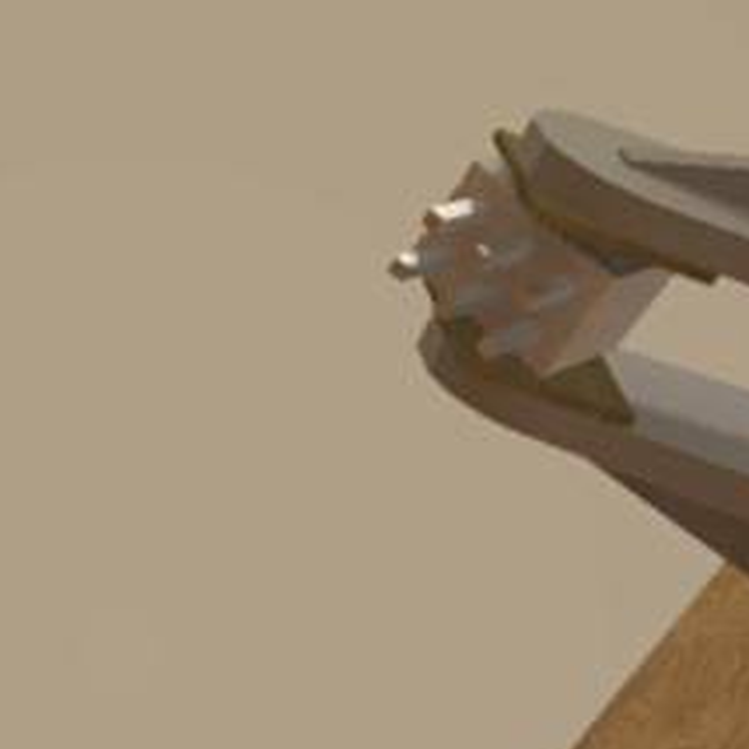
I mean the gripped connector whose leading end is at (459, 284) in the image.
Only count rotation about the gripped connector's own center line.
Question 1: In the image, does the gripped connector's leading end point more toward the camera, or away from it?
Toward
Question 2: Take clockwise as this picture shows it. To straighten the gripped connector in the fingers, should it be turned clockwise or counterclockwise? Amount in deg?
Counterclockwise, 9.0 deg
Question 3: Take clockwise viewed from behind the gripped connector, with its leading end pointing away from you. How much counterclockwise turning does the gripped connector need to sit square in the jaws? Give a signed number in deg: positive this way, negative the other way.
-9.0
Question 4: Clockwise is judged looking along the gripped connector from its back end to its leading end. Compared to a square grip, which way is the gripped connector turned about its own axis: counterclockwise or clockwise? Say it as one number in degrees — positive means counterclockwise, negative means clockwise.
9.0
